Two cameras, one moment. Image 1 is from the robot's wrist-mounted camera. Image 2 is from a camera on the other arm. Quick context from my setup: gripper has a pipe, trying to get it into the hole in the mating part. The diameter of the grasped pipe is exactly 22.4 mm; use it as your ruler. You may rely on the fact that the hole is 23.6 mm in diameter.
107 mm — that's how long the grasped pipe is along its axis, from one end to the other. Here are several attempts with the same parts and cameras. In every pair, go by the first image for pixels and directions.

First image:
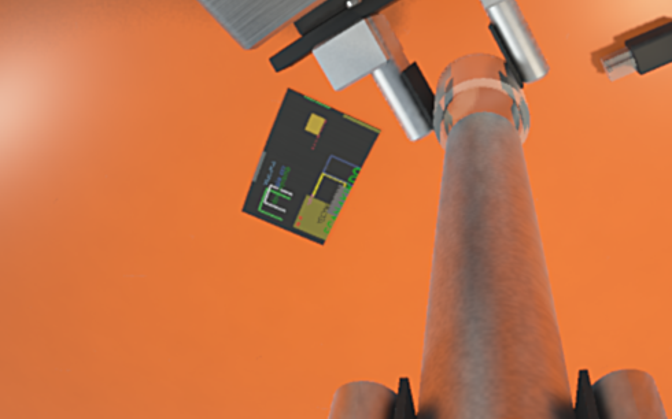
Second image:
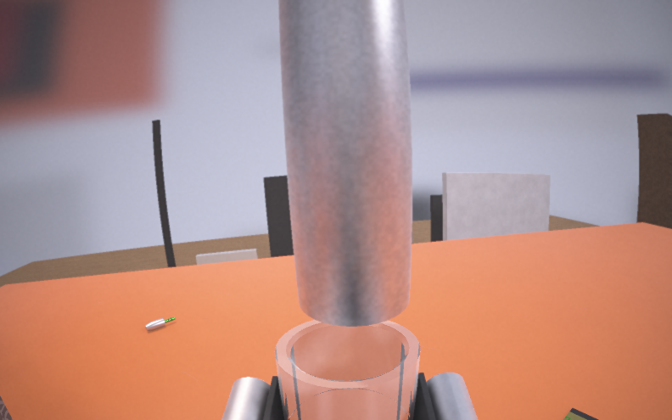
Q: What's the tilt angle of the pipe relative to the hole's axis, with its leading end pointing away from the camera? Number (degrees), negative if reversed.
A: +6
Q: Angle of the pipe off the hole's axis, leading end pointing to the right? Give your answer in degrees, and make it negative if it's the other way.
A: +1

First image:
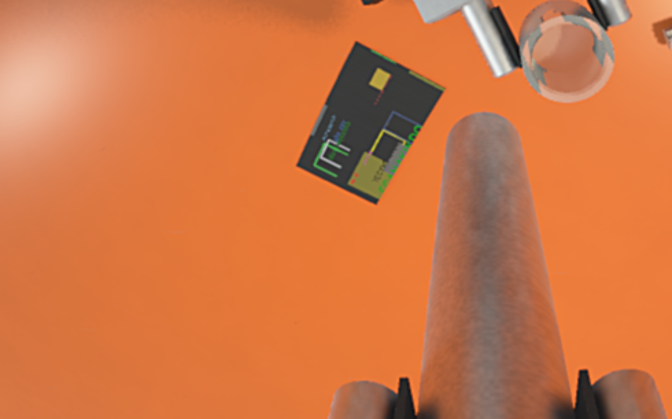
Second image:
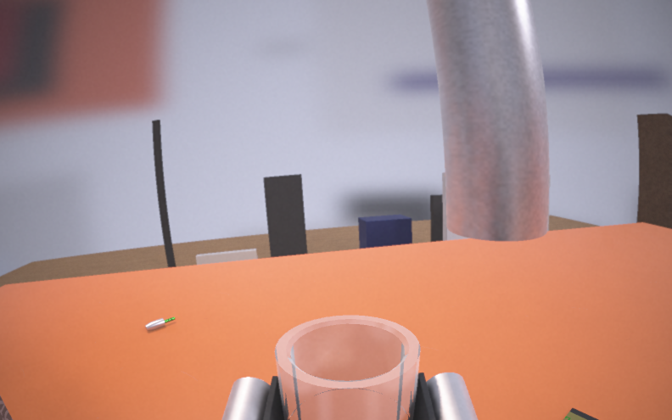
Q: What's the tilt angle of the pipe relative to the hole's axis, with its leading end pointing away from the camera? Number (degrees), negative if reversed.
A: +5
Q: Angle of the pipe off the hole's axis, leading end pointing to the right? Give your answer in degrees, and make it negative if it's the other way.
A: -2
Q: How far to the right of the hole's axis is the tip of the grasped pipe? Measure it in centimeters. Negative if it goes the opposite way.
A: -2.98

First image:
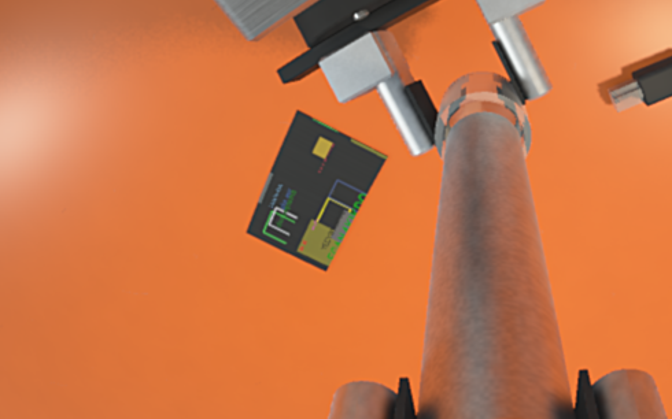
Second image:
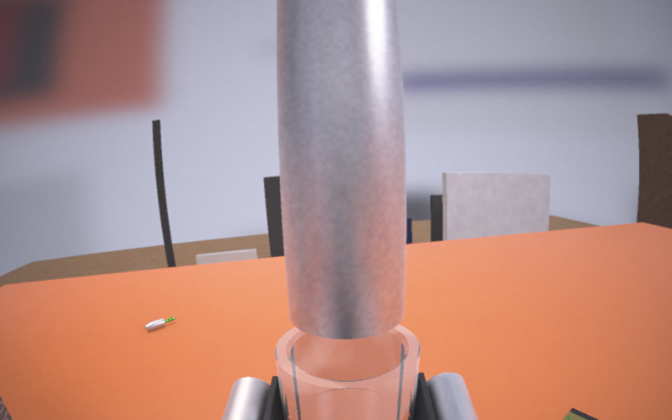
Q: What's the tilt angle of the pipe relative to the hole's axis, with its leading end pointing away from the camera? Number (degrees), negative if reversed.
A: 0
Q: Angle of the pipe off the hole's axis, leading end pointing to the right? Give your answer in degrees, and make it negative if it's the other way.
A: 0
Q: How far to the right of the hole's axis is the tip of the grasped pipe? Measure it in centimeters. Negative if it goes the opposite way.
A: 0.00

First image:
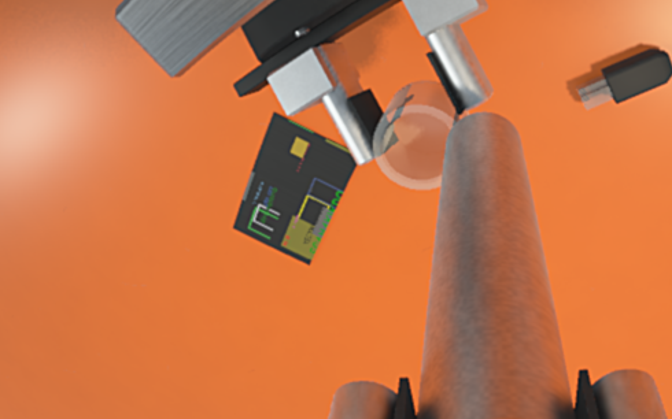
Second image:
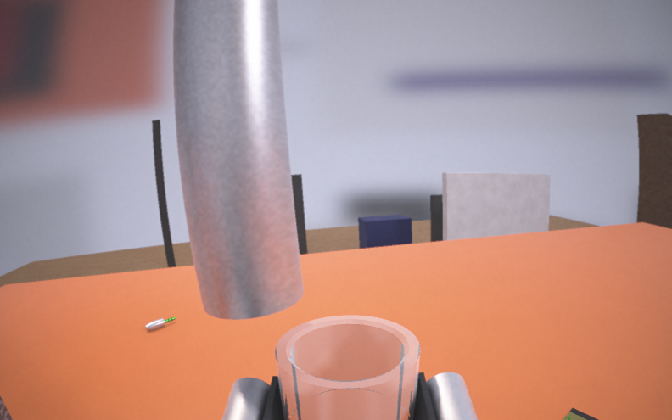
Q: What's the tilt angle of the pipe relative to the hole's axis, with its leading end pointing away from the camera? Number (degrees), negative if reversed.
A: +2
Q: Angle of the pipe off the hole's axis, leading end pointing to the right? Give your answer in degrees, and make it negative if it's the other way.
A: -2
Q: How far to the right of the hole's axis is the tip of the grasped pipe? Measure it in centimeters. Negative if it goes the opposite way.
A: +1.94

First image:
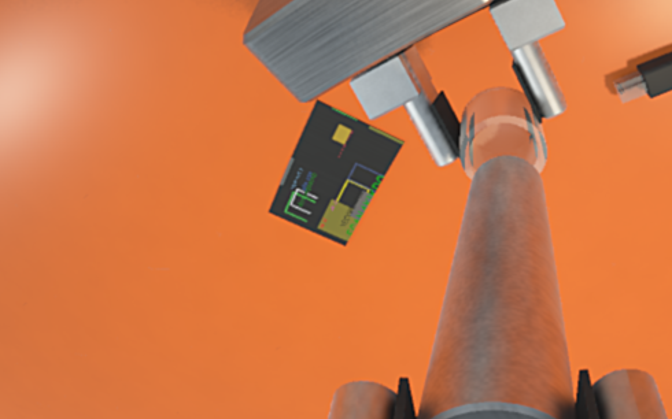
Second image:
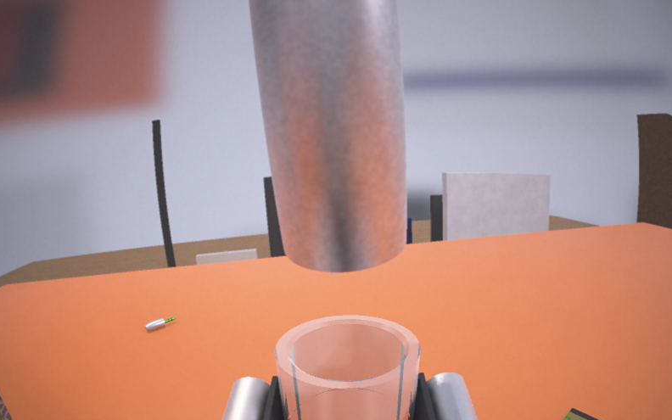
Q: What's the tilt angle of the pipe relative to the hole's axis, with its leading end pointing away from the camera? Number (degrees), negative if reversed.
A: +15
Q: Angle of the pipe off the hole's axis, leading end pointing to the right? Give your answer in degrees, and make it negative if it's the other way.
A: +3
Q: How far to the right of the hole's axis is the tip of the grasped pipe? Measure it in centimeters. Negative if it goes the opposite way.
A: -0.01
